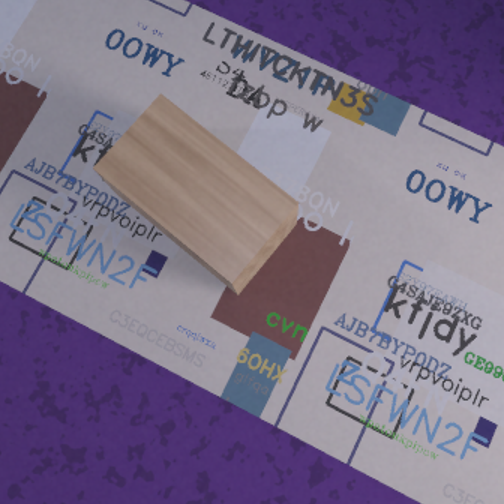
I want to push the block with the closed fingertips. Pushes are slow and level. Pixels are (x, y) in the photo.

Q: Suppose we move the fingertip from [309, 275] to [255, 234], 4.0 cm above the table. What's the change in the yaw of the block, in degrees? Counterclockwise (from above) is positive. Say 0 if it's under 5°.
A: 0
